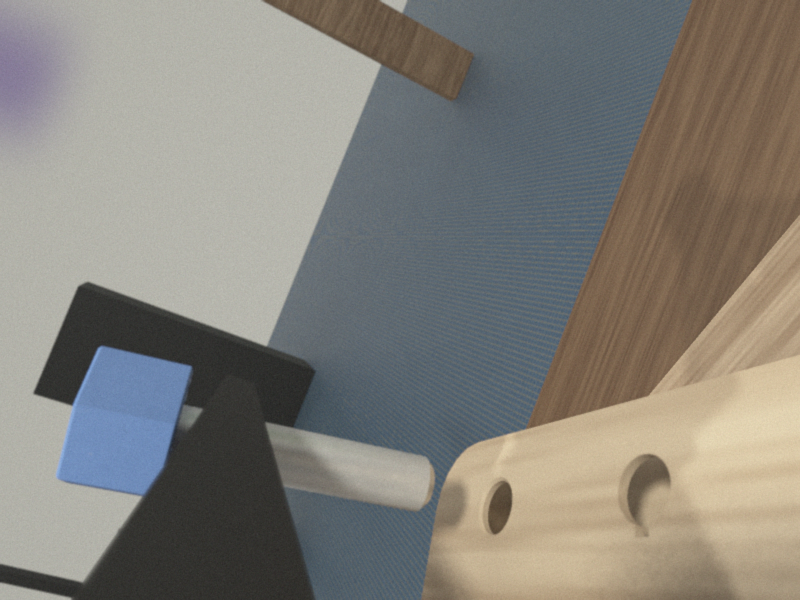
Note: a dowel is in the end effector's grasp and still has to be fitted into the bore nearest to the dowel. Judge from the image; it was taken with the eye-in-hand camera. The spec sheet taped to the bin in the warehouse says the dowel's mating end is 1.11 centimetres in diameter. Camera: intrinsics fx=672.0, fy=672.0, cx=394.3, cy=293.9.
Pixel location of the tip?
[427, 485]

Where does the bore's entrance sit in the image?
[495, 506]

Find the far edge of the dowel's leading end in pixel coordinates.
[421, 483]

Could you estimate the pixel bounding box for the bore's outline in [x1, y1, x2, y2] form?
[480, 480, 510, 533]

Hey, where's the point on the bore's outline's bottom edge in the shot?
[488, 533]

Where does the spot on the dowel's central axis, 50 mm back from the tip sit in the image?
[182, 435]

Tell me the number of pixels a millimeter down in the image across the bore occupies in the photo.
4.8

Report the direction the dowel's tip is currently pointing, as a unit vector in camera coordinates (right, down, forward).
[0.94, 0.26, 0.24]

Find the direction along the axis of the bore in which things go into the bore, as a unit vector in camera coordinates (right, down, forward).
[0.88, 0.36, 0.31]

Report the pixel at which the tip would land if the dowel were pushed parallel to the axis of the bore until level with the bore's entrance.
[494, 506]

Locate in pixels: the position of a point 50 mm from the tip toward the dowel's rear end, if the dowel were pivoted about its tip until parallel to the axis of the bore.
[192, 410]

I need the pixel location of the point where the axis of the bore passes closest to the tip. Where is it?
[427, 485]

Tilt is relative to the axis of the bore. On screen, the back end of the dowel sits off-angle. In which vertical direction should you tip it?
Up

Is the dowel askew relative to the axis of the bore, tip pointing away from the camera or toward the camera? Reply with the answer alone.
Toward
